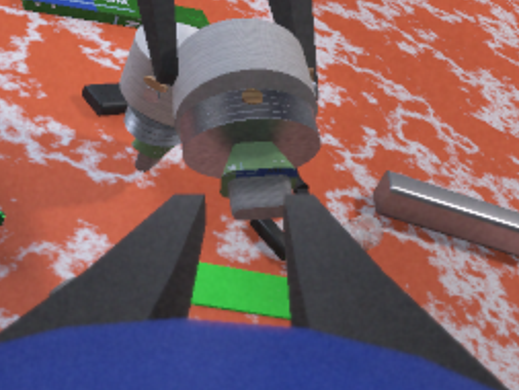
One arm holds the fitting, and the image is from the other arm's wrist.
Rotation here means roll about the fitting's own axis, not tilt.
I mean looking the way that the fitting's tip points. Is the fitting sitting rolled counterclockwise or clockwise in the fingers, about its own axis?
Clockwise
